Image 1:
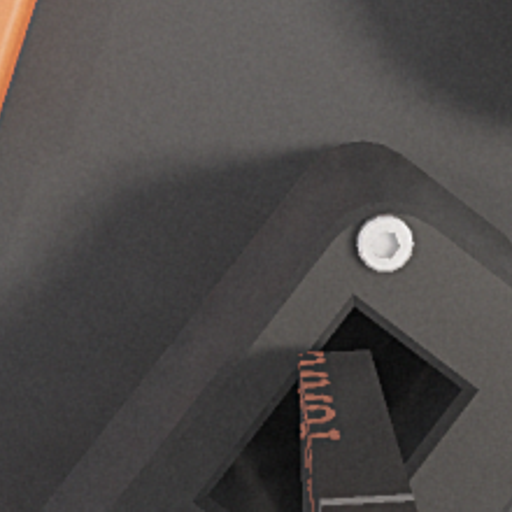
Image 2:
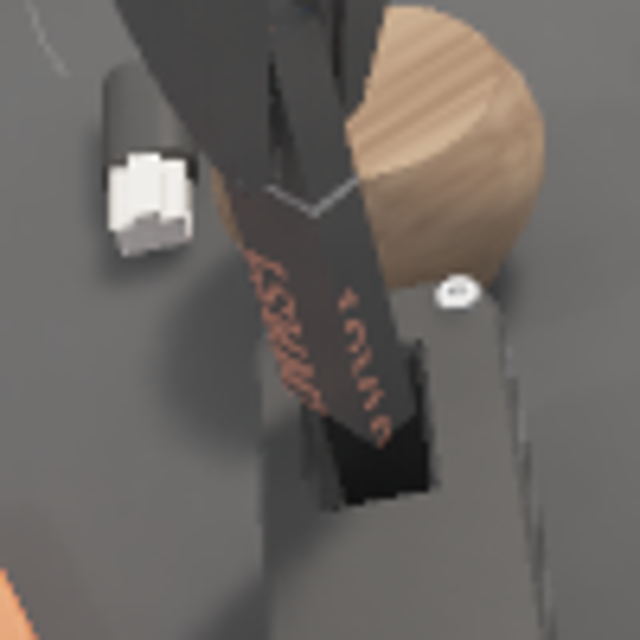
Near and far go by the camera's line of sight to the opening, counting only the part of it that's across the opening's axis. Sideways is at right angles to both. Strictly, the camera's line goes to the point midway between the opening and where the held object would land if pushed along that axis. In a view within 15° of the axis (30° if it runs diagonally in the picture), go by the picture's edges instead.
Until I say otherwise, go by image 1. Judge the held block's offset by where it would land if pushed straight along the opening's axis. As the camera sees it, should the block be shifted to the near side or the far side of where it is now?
the far side
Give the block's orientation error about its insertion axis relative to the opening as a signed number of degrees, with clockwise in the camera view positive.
-40°
